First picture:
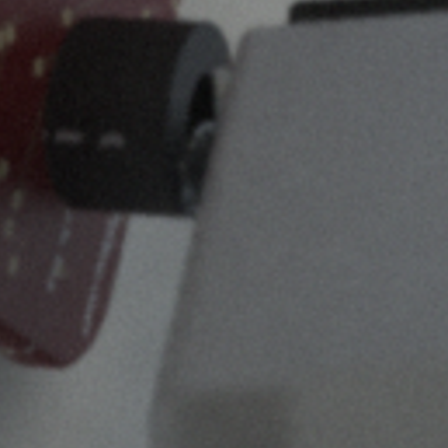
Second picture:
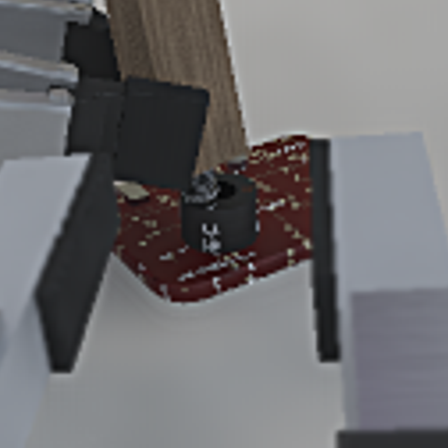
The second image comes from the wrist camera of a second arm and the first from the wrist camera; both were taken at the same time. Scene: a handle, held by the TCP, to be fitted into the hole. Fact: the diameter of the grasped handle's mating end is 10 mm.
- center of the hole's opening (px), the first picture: (203, 120)
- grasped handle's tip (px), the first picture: (199, 166)
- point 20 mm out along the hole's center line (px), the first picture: (379, 131)
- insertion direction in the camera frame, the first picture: [-0.98, -0.05, 0.18]
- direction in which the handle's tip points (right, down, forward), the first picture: [-0.95, -0.12, 0.29]
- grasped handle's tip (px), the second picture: (201, 194)
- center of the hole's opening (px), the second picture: (218, 190)
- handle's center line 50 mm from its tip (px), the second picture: (166, 24)
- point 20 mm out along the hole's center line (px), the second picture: (215, 125)
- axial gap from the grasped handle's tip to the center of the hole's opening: 1 mm
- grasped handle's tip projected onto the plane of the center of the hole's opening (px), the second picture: (201, 196)
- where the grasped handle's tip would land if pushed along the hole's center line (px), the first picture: (193, 166)
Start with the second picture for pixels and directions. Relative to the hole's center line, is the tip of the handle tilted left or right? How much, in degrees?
right, 8 deg
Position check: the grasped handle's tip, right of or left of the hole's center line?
left
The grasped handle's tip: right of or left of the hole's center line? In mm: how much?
left, 5 mm
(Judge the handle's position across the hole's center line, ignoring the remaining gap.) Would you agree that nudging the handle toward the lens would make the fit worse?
Yes
